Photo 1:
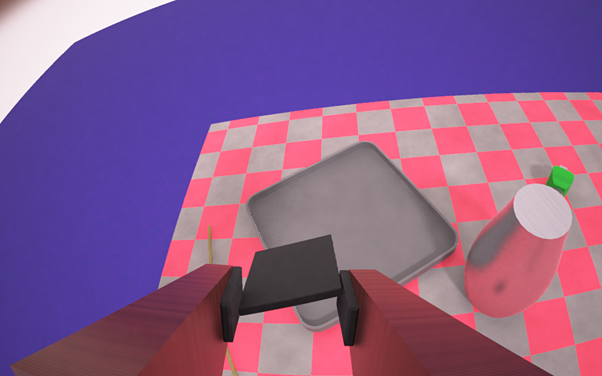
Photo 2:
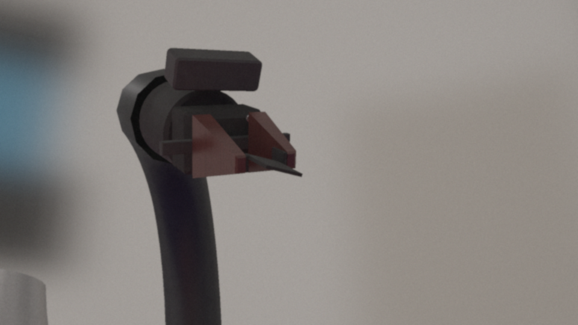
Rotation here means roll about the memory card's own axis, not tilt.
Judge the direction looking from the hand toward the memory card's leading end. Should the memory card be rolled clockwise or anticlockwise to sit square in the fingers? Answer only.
Clockwise
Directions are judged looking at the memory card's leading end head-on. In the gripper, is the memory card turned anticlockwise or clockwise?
Clockwise
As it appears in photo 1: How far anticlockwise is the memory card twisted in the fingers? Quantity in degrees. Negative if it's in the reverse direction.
17.0
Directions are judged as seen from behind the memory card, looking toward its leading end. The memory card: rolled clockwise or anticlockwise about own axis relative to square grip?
Anticlockwise
